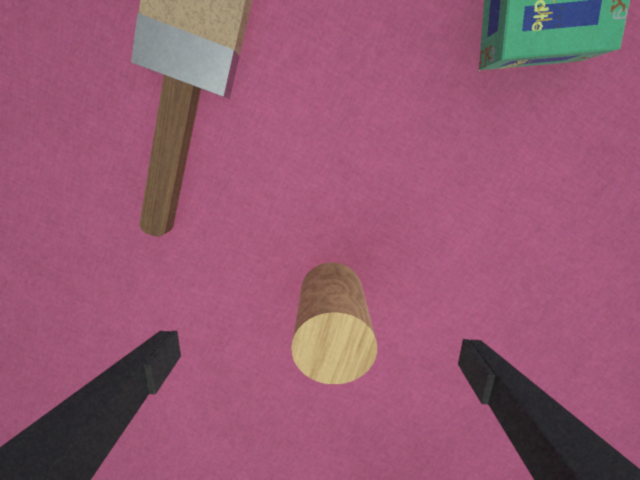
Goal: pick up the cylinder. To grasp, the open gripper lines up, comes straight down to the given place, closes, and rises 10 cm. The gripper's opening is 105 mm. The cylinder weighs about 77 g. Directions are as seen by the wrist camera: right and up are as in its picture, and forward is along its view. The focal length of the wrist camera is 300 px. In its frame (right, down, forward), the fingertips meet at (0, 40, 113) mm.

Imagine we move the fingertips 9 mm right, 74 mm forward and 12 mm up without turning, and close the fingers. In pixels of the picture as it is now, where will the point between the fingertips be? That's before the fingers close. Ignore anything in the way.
(334, 286)

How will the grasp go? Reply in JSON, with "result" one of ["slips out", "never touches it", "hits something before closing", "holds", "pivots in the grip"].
{"result": "slips out"}
